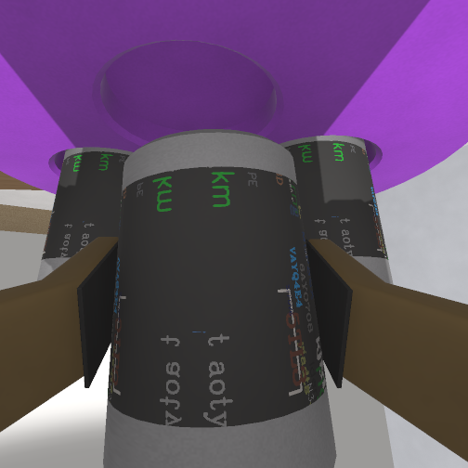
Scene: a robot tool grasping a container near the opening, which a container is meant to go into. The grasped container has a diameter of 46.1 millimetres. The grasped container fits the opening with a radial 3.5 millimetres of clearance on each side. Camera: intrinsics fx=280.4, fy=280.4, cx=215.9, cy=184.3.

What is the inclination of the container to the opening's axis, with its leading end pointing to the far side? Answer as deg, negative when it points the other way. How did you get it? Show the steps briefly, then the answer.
If it were straight, the container would be seen about 66° from end-on
It's seen about 67° from end-on
Its tail end leans 67 - 66 = 1° to the far side, so its leading end points to the near side
Final answer: -1
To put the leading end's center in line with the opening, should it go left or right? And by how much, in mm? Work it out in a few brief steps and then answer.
Leading end at (209, 167), opening at (190, 116)
Gap along the axis ≈ 18.1 mm
Pushed straight in, it lands at (210, 113)
Its miss has a component of 19.8 px right
Scale that way ≈ 3.24 px/mm
Offset = 19.8 / 3.24 = 6.1 mm
Final answer: Left, 6.1 mm
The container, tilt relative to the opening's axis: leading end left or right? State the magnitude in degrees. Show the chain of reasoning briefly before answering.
Leading end at (209, 167)
50 mm back along its center line: (217, 372)
If it were straight, that would be at (205, 374)
The difference has a component of 11.8 px right
At about 4.48 px/mm, that's 11.8 / 4.48 = 2.6 mm
Its tail end leans asin(2.6 / 50) = 3° that way, so its leading end points left
Final answer: Left, 3 degrees
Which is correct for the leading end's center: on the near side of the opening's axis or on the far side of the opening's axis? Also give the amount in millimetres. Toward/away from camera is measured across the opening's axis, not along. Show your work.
Leading end at (209, 167), opening at (190, 116)
Gap along the axis ≈ 18.1 mm
Pushed straight in, it lands at (210, 113)
Its miss has a component of 3.8 px to the near side
Scale that way ≈ 1.89 px/mm
Offset = 3.8 / 1.89 = 2.0 mm
Final answer: Near side, 2.0 mm
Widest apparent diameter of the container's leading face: 153 px
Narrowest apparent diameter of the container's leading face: 61 px
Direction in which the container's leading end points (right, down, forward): [-0.04, -0.94, 0.33]
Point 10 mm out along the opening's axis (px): (189, 144)
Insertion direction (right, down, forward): [0.01, -0.94, 0.35]
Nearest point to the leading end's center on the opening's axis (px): (187, 169)
